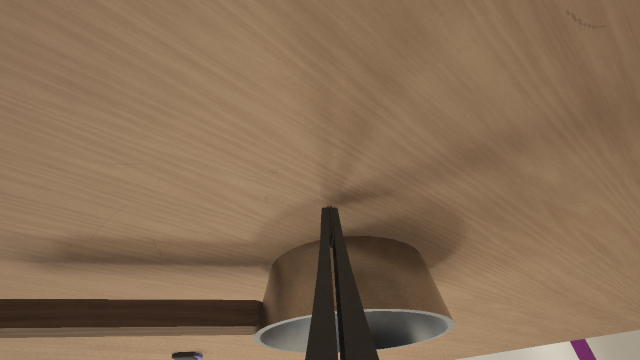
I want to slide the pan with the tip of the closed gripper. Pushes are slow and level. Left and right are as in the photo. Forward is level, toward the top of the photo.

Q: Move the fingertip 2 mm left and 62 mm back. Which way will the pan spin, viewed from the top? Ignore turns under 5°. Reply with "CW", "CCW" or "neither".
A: neither
